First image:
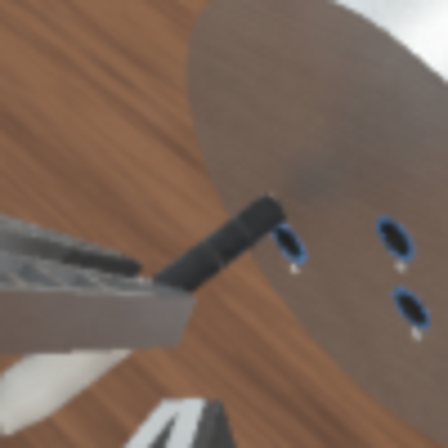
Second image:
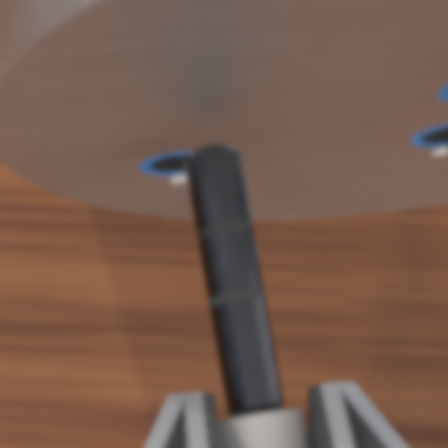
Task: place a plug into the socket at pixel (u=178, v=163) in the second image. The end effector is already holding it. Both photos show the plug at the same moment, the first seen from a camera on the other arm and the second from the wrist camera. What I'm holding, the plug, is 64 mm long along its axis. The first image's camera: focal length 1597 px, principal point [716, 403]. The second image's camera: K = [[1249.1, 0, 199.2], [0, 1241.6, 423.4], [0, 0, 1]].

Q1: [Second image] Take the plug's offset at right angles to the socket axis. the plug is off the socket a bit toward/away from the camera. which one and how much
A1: toward, 11.8 mm
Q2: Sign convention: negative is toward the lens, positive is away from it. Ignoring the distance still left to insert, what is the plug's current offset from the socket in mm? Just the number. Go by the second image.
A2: -11.8
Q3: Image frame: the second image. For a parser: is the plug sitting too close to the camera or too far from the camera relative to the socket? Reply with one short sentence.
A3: It is too close to the camera.
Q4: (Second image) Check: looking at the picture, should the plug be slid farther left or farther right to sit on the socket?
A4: Farther left
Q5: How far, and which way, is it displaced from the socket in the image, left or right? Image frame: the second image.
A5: 3.9 mm right
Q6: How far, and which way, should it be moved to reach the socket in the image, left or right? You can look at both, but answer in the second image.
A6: 3.9 mm left
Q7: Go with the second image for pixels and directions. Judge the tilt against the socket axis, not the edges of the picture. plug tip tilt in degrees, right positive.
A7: -3
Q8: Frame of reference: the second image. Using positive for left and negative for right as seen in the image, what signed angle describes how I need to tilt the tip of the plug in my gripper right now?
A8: -3°
